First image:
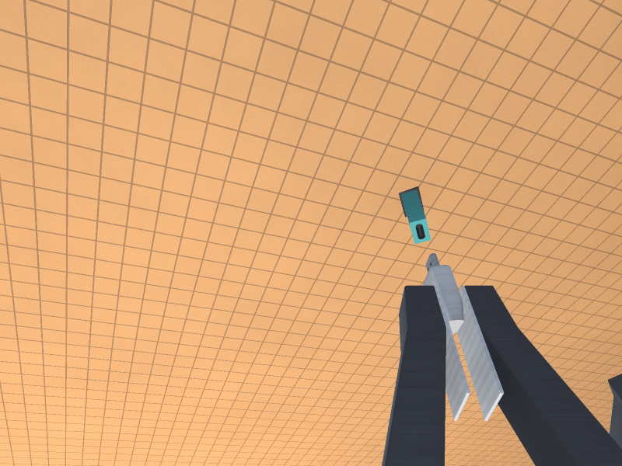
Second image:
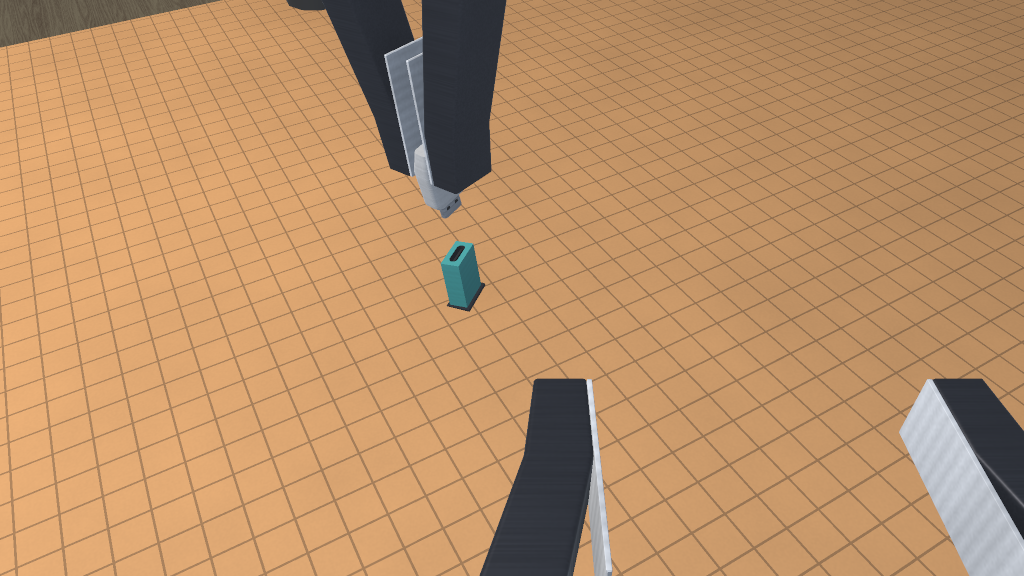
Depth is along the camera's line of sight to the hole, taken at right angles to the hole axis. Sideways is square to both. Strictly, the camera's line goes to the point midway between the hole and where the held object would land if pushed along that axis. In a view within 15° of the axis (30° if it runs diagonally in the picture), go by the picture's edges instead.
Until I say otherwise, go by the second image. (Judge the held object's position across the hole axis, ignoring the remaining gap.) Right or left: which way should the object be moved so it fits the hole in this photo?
left
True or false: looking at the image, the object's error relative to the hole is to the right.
True
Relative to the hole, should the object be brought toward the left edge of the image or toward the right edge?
It should be brought toward the left edge.
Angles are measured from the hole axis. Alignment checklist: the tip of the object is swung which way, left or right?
right
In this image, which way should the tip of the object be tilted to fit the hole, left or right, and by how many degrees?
Left, 4.3 degrees
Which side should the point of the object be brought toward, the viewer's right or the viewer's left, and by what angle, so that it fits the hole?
The viewer's left, 4.3°
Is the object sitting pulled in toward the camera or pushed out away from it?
Pushed out away from the camera, 1 mm.
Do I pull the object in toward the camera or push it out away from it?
Pull it in toward the camera, 1 mm.
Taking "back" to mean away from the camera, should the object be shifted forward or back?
forward
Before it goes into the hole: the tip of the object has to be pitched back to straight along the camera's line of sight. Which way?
Toward the lens
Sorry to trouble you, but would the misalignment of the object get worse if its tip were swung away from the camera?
Yes
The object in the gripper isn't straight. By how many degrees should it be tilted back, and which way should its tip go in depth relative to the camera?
8.7°, tip toward the camera
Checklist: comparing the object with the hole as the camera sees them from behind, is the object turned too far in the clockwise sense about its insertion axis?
Yes
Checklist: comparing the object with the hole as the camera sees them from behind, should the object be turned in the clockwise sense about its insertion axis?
No
